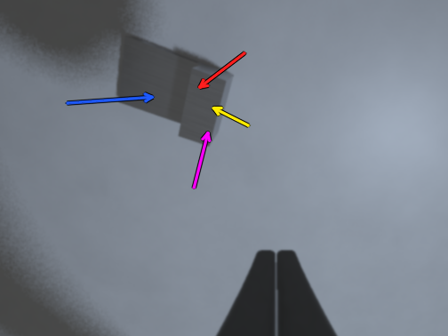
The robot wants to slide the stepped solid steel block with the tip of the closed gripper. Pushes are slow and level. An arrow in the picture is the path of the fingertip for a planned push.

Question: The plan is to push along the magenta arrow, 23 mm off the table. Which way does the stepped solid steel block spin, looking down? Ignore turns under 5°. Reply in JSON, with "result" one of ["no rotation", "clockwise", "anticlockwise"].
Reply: {"result": "anticlockwise"}
